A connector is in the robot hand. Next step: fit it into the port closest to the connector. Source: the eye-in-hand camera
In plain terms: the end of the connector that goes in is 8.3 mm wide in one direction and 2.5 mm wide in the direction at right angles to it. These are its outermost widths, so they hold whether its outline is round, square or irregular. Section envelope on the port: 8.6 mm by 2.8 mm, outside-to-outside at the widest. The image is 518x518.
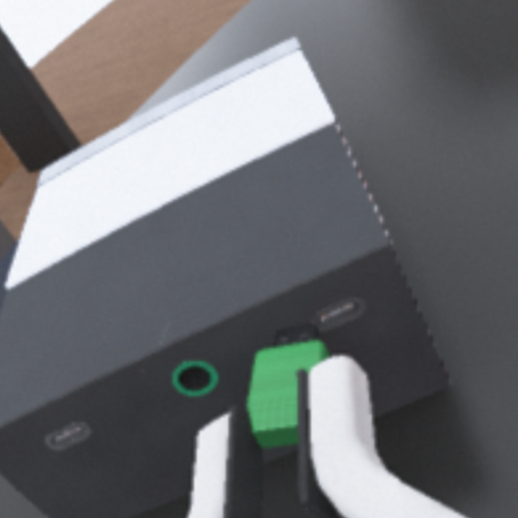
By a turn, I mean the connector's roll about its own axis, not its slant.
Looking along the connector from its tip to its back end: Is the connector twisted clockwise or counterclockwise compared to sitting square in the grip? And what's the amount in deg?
19° counterclockwise

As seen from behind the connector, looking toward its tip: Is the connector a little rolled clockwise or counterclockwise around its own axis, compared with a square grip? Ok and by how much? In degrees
19° clockwise
